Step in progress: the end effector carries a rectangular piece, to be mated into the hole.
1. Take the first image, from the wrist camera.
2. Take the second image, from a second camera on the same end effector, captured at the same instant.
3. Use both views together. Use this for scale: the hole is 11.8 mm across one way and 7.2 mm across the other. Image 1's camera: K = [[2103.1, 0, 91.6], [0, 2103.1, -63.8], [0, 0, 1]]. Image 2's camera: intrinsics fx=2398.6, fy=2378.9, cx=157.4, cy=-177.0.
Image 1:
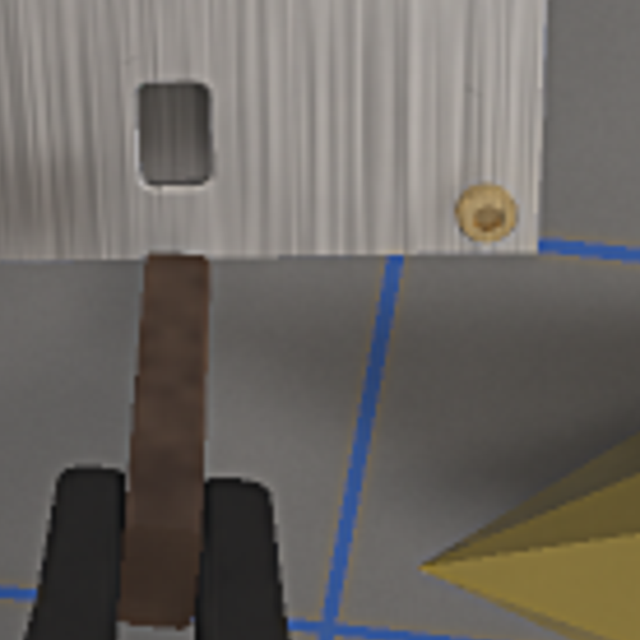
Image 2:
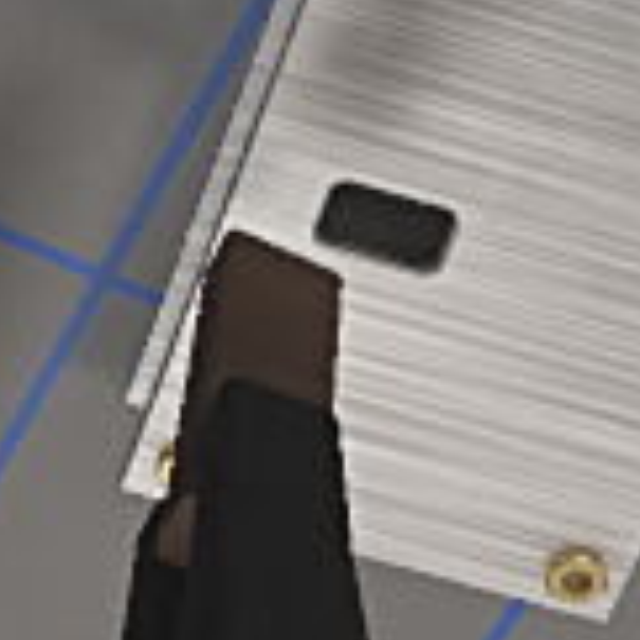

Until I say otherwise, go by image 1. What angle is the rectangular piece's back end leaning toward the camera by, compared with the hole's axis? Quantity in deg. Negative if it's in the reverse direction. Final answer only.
-4
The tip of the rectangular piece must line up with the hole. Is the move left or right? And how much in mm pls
0.6 mm left
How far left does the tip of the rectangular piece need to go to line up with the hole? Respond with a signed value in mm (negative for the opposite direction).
0.6
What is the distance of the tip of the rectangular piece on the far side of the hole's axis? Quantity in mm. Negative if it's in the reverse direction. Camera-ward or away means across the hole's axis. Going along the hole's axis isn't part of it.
10.6
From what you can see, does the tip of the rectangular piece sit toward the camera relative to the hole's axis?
no
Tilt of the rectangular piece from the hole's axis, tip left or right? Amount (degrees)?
1° right
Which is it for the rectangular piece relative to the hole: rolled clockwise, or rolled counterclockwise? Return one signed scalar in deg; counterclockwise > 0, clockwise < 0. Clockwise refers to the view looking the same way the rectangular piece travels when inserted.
-7
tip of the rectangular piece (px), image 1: [174, 299]
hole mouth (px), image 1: [173, 136]
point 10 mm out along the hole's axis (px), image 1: [172, 188]
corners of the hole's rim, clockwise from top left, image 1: [135, 85], [208, 83], [211, 187], [140, 189]
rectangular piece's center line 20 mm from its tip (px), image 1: [166, 440]
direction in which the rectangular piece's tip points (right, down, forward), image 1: [0.07, -0.46, 0.88]
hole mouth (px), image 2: [385, 229]
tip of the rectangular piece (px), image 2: [273, 278]
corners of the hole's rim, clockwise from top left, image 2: [336, 179], [461, 215], [434, 278], [310, 242]
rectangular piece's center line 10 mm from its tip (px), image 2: [265, 344]
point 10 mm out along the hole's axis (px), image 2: [389, 293]
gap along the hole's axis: 12.9 mm
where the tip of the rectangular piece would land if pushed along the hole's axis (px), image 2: [274, 196]
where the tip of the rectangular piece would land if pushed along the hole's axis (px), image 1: [176, 228]
